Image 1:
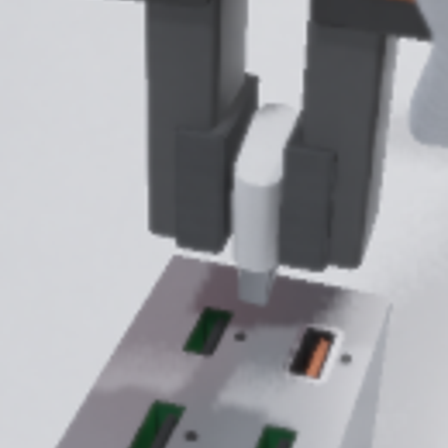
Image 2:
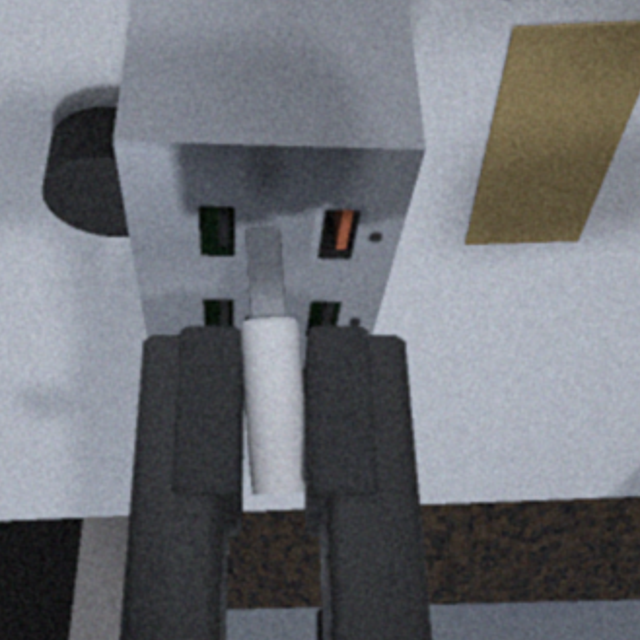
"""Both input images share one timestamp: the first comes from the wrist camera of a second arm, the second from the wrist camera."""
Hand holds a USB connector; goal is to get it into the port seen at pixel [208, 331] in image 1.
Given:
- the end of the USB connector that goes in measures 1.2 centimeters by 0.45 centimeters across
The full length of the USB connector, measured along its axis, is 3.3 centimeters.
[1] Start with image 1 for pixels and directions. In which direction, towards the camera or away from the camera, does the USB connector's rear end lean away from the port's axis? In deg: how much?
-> Towards, 19.8°
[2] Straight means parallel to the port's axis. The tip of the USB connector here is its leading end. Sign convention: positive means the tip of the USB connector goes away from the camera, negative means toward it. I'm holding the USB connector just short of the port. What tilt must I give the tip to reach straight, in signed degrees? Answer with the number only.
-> -19.8
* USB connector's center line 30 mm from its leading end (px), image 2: (278, 470)
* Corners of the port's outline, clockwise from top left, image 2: (197, 205), (235, 206), (235, 256), (200, 256)
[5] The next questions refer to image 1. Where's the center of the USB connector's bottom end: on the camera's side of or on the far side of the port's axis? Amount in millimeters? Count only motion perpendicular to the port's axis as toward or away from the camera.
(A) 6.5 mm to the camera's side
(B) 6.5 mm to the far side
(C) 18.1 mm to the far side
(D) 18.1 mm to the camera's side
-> B
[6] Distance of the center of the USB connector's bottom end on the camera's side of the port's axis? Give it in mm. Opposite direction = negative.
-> -6.5
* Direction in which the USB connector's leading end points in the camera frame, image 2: [-0.07, -0.97, 0.22]
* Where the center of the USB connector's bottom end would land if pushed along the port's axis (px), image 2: (262, 197)
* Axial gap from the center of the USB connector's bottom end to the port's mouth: 7.0 mm
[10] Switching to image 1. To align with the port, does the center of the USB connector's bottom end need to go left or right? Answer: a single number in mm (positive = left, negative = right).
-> 8.5
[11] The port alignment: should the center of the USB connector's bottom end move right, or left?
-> Left
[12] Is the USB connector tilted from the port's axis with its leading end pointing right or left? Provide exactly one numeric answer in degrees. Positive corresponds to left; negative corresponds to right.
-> -0.5
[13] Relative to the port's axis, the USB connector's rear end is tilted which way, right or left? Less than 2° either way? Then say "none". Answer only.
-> none
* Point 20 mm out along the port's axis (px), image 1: (210, 228)
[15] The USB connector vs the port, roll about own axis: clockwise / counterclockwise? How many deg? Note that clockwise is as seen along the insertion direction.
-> Counterclockwise, 2.0°
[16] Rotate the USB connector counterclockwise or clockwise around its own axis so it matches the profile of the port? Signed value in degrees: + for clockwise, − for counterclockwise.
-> 2.0
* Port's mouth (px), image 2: (217, 232)
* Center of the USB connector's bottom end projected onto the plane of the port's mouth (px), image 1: (260, 309)
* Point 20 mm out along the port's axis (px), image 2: (211, 355)
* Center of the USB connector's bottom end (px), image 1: (262, 274)
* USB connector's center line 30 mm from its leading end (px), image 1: (268, 155)
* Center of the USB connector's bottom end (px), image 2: (262, 239)
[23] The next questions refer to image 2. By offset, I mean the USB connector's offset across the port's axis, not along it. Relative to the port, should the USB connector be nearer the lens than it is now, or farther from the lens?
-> Farther
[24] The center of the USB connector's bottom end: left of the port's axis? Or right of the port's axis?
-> Right
